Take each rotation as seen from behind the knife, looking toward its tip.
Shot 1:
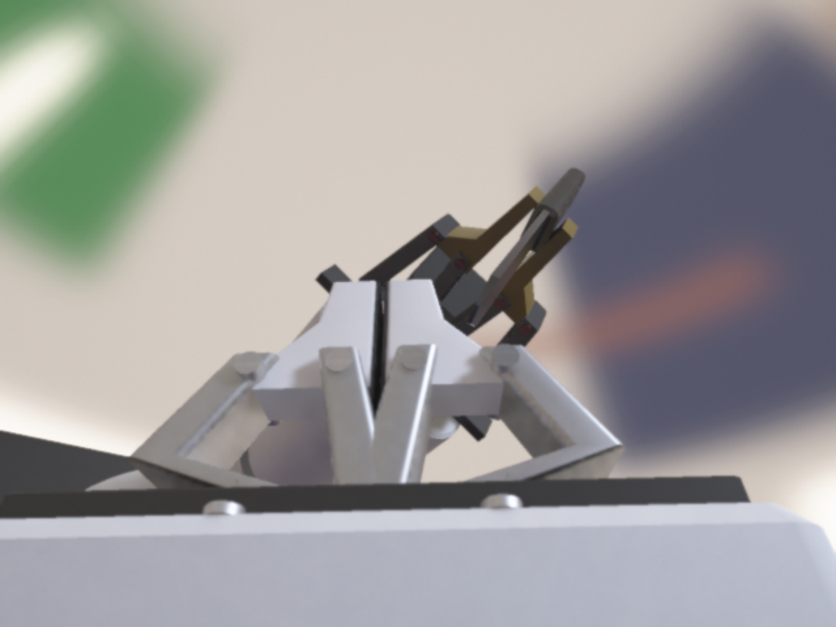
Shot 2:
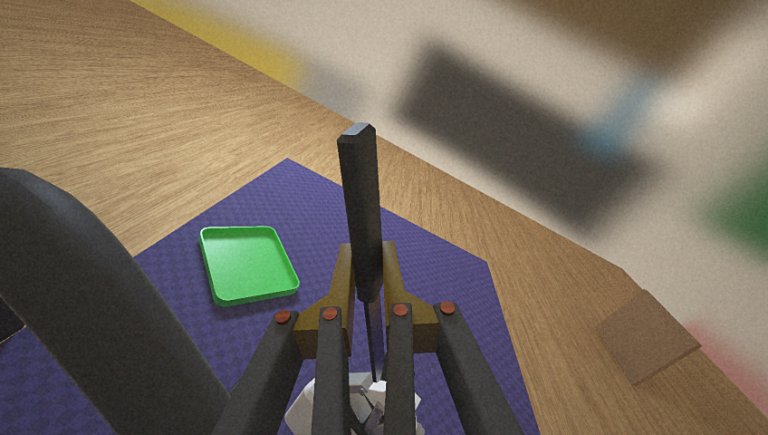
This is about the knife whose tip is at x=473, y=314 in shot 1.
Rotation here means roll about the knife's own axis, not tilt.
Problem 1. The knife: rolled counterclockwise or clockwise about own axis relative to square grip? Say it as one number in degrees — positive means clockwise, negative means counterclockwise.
19
